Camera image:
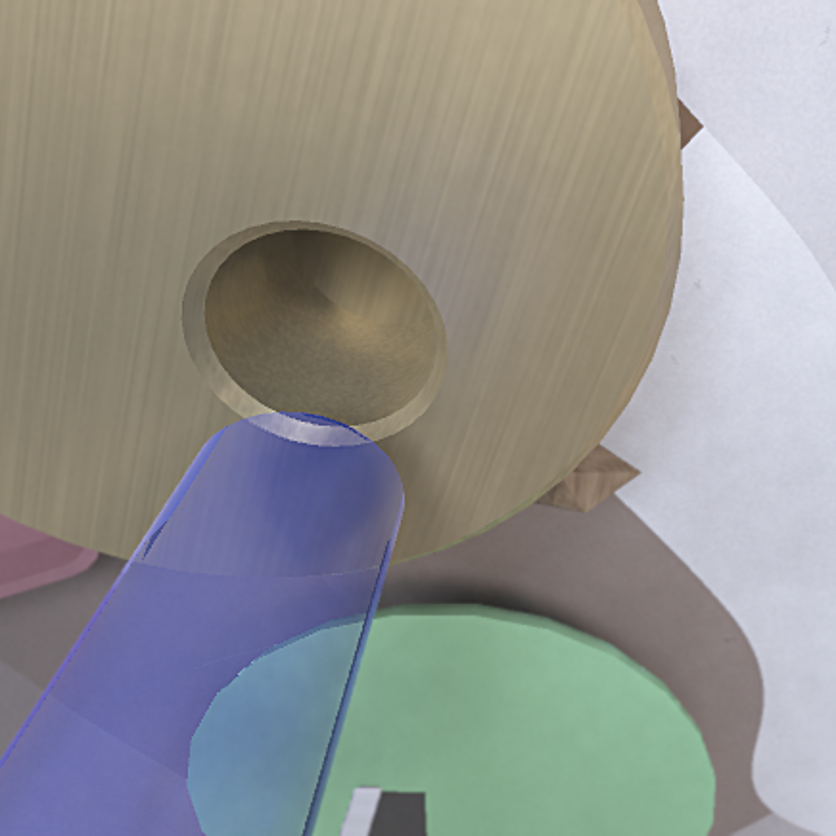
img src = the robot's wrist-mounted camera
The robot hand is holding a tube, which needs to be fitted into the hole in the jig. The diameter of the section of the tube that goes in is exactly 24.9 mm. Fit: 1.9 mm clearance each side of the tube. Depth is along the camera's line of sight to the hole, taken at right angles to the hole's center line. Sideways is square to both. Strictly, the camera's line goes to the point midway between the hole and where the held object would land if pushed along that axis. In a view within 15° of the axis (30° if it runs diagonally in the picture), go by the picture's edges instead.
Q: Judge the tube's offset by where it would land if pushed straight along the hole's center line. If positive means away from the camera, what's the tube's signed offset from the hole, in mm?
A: +14 mm

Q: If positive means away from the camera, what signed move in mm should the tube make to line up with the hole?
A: -14 mm

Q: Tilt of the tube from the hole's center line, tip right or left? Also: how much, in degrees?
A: left, 4 deg

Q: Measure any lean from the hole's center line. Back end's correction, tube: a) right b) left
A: b
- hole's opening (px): (316, 340)
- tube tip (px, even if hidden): (301, 490)
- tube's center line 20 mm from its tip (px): (243, 619)
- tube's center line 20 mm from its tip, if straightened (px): (228, 618)
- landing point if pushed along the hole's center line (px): (328, 443)
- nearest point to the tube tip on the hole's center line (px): (287, 381)
